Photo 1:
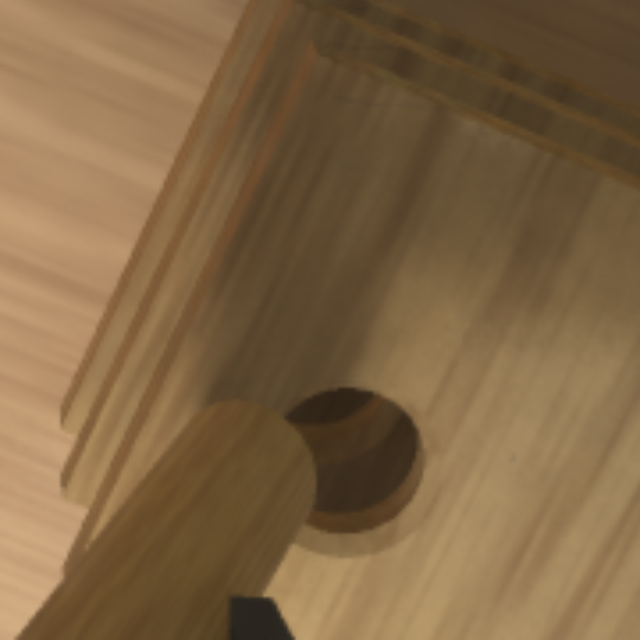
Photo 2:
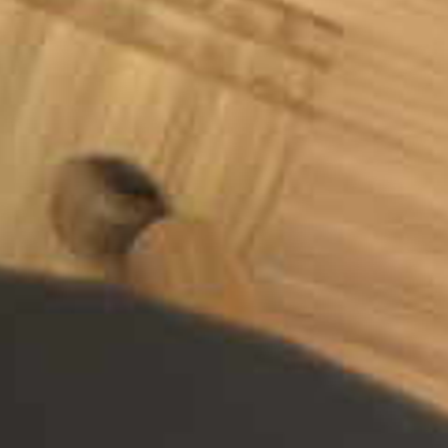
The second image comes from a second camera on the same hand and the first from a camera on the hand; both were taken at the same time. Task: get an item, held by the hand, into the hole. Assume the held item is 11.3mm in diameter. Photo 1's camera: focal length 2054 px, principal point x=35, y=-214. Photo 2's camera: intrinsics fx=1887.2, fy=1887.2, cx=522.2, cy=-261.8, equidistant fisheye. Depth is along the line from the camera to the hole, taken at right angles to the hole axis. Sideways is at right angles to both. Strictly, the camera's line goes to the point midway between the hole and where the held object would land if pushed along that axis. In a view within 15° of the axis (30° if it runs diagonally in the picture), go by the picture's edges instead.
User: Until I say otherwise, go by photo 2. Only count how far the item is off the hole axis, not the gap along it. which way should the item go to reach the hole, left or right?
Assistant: left
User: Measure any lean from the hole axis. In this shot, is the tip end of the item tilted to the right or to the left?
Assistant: It's tilted to the left.
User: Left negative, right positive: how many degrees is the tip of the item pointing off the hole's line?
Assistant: -20.5°
